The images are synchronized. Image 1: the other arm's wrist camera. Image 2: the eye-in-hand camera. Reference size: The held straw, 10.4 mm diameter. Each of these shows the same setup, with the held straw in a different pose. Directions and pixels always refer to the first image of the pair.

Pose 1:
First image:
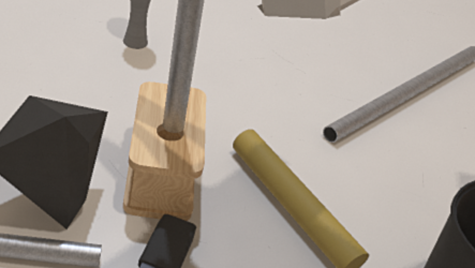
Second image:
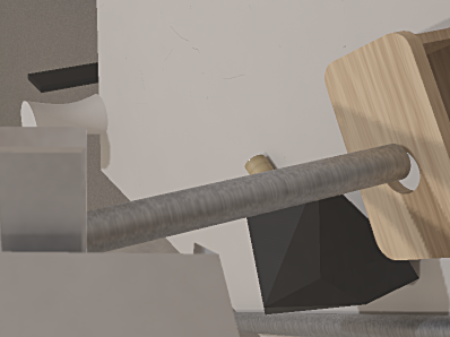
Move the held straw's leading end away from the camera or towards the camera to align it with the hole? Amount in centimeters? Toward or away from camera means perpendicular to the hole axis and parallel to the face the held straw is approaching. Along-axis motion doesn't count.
Towards, 0.30 cm
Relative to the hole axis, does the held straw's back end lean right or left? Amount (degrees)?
Left, 2 deg
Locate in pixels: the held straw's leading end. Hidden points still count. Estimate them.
[173, 125]
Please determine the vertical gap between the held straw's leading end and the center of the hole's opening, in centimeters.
0.15 cm

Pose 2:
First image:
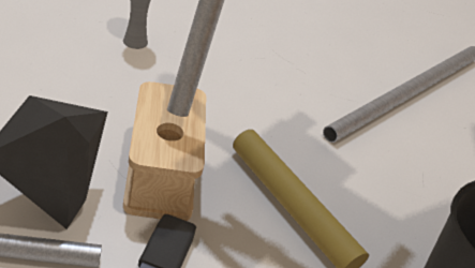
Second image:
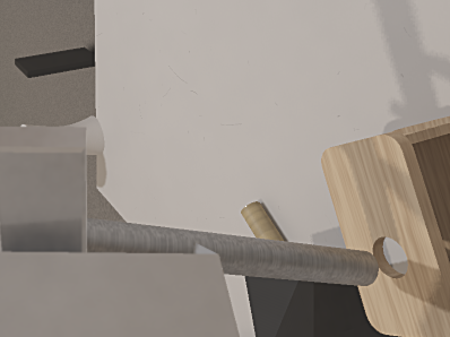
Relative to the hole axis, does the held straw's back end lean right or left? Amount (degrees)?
Right, 6 deg
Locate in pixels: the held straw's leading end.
[177, 112]
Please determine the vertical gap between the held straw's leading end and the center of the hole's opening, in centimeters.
1.22 cm

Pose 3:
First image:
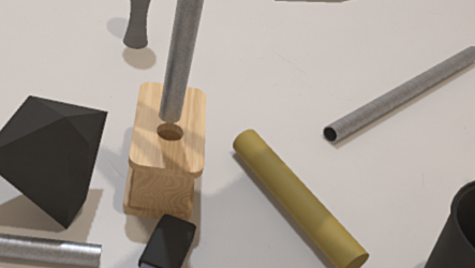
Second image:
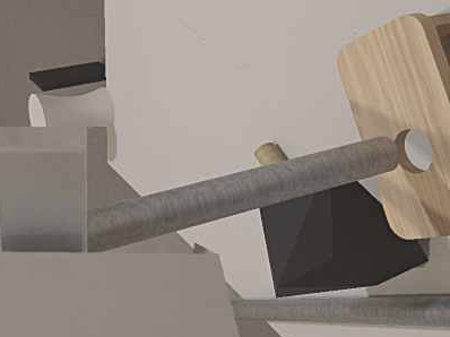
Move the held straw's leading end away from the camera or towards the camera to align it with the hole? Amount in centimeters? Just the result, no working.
Towards, 0.13 cm
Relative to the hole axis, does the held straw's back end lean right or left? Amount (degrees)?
0 deg
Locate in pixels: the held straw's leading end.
[169, 116]
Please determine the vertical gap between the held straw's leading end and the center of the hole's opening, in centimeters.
0.83 cm
